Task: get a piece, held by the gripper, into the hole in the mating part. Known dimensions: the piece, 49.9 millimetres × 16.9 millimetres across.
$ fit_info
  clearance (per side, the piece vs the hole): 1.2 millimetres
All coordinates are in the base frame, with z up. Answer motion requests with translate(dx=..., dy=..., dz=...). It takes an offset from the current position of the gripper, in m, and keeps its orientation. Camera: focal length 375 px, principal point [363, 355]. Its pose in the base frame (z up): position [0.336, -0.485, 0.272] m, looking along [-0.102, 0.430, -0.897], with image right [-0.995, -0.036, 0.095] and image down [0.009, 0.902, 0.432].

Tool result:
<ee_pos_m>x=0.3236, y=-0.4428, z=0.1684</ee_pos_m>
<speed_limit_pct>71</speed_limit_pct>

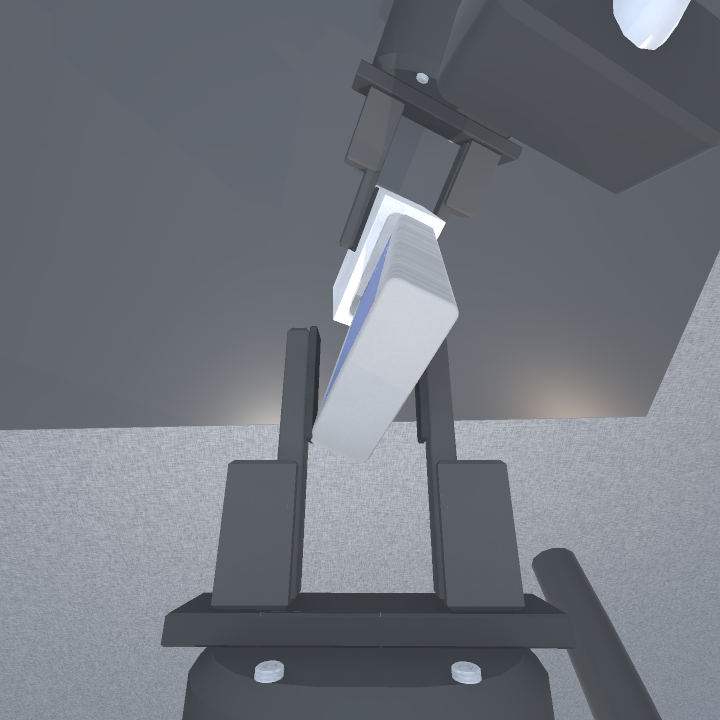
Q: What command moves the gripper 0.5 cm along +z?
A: translate(dx=0.0000, dy=0.0000, dz=0.0050)
